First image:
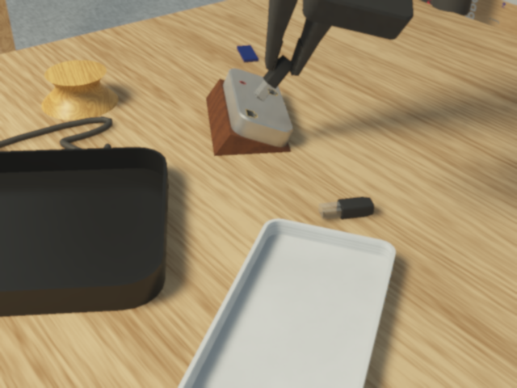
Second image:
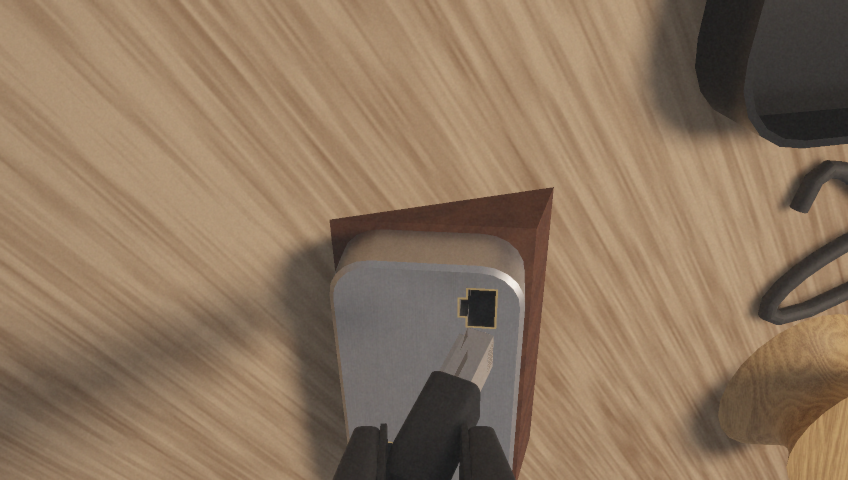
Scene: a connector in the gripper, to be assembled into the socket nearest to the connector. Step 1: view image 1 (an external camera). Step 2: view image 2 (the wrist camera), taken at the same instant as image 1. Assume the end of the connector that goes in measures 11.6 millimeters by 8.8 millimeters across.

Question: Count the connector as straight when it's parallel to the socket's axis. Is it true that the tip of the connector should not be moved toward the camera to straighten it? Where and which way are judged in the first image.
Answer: Yes
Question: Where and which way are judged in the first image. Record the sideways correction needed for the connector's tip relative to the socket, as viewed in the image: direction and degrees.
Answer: Right, 15°
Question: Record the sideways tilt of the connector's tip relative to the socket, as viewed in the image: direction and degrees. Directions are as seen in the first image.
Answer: Left, 15°
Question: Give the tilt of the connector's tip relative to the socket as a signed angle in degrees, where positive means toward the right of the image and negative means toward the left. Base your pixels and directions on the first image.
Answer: -15°
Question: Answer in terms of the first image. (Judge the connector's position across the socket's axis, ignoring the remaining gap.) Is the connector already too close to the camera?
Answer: Yes
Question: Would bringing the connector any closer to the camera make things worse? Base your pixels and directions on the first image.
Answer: Yes
